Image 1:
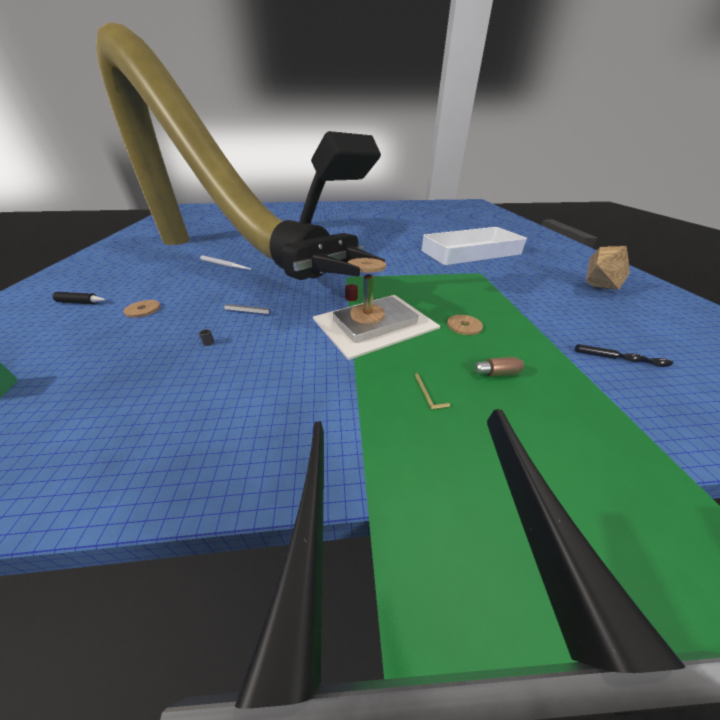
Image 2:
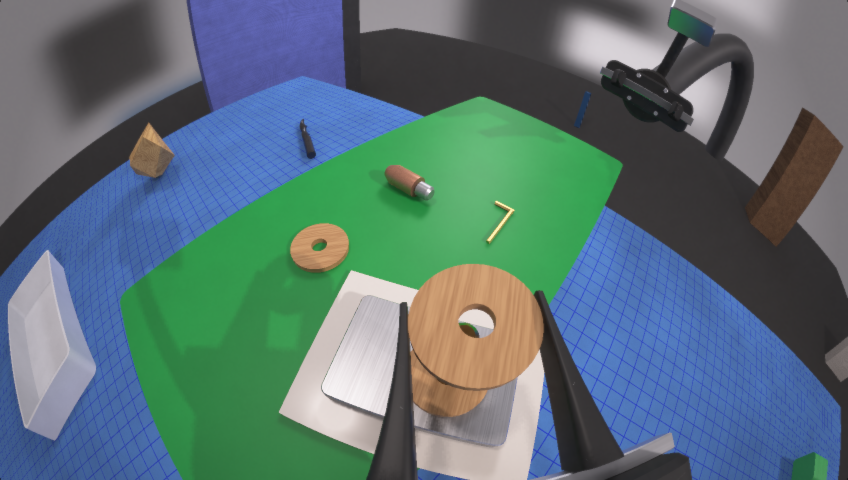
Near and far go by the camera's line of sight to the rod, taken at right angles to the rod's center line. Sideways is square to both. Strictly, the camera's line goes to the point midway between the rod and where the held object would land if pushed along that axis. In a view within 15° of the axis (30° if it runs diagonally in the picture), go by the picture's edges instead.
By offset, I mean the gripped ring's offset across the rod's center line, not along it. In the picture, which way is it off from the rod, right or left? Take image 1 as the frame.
left
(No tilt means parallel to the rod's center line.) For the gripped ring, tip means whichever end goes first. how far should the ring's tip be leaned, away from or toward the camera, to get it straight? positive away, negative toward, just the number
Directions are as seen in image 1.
+5°
